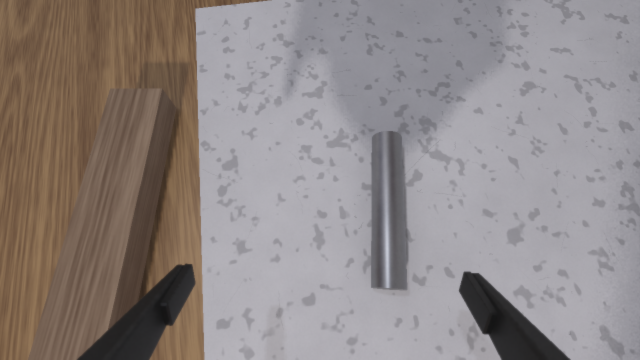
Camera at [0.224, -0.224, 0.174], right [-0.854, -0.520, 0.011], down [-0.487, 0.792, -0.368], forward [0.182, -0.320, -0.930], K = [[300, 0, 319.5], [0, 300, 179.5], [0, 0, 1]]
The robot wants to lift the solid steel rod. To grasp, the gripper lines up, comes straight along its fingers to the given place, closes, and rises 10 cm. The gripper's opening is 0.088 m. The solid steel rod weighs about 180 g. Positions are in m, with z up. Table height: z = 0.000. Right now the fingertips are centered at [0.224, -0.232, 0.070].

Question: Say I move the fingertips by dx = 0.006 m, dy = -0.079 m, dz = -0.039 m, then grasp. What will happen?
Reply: The fingers miss it, and close on air.
